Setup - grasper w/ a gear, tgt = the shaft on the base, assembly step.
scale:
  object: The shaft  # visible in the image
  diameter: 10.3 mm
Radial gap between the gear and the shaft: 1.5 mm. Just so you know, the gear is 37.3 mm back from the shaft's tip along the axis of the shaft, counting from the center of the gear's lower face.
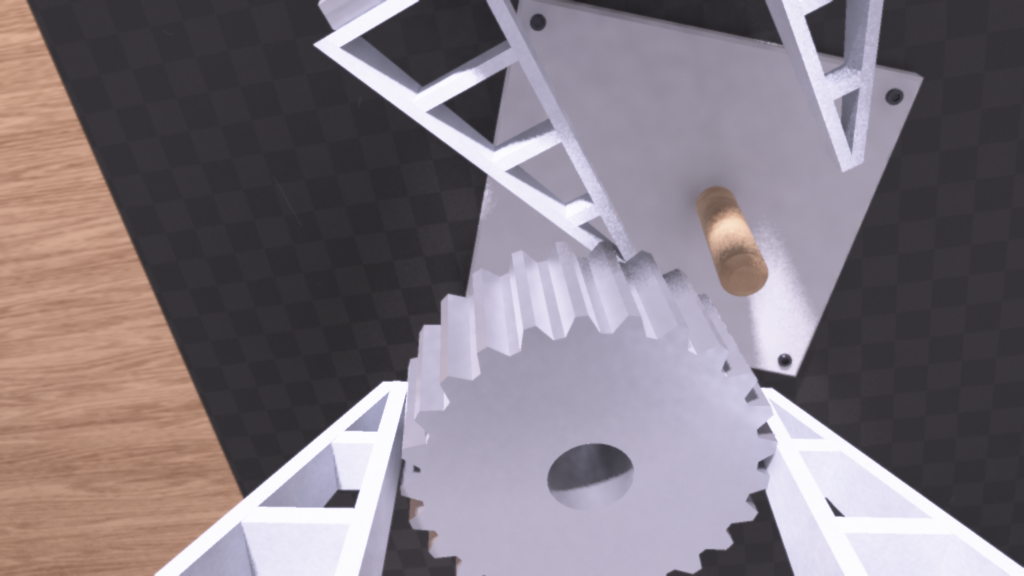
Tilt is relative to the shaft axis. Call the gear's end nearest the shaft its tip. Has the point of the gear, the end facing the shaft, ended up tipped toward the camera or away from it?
Toward the camera
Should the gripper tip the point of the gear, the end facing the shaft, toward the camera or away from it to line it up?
Away from it
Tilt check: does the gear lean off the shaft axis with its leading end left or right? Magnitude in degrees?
8° left
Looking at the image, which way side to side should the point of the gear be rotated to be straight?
Right
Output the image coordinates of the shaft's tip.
(745, 279)
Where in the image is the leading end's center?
(570, 387)
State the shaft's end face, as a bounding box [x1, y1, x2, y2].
[730, 266, 760, 292]
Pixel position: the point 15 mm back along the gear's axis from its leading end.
(582, 442)
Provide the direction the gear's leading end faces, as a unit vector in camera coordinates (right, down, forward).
[-0.07, -0.48, 0.87]
